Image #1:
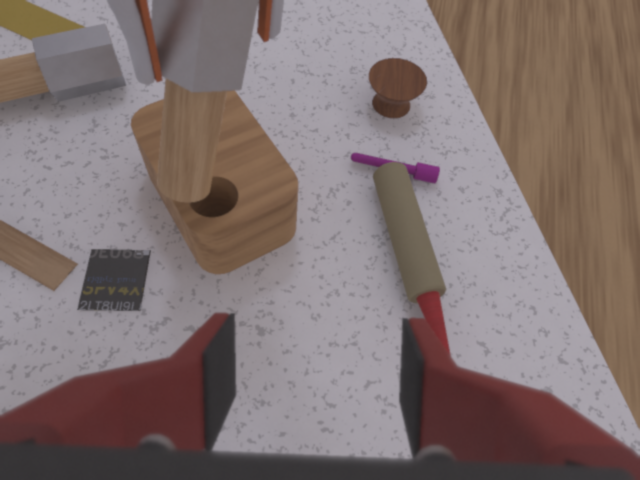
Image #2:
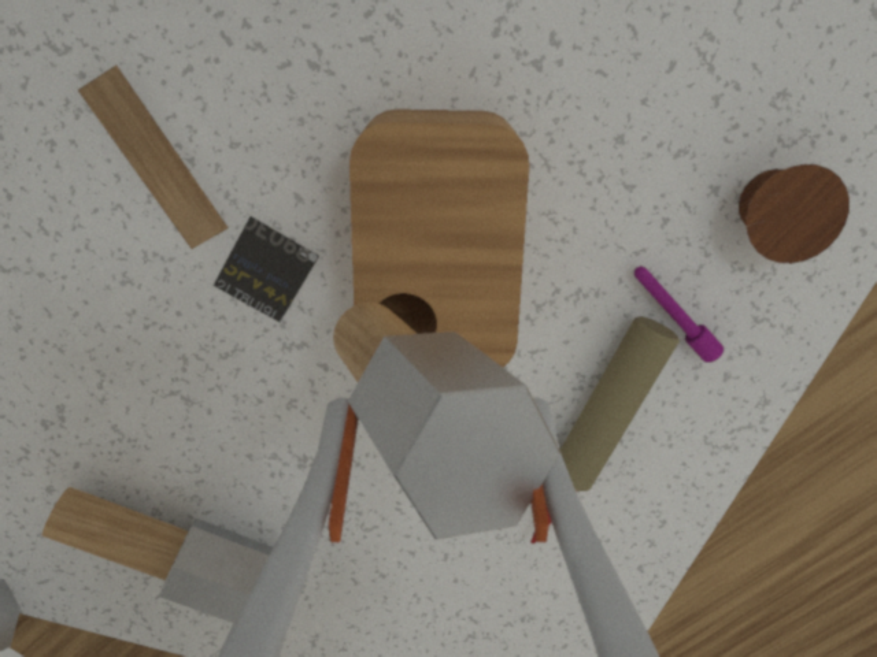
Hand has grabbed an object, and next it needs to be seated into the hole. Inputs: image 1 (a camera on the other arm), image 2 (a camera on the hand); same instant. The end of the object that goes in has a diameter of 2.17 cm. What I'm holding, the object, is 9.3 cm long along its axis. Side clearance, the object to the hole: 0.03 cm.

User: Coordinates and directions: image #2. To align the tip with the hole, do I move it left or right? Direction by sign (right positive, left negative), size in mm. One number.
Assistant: 11.1

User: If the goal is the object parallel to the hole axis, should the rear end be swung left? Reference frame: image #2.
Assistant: Yes

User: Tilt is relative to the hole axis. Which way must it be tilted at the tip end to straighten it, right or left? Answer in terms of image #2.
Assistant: right

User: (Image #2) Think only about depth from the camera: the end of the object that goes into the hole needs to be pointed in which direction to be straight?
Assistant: Toward the camera

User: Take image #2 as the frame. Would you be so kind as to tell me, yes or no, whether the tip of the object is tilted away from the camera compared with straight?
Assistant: Yes
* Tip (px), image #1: (184, 185)
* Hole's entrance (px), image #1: (213, 196)
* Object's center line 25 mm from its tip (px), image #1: (190, 134)
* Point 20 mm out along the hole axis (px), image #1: (207, 168)
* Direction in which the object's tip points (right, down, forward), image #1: [-0.27, 0.70, 0.67]
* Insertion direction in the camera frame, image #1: [-0.06, 0.49, 0.87]
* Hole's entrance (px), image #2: (404, 324)
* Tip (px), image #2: (367, 335)
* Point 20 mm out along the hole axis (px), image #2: (401, 349)
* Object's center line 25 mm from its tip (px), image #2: (388, 359)
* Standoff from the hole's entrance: 13.9 mm
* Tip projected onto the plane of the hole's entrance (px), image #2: (371, 319)
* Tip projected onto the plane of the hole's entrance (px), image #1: (189, 203)

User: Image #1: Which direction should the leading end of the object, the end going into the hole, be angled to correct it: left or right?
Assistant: right
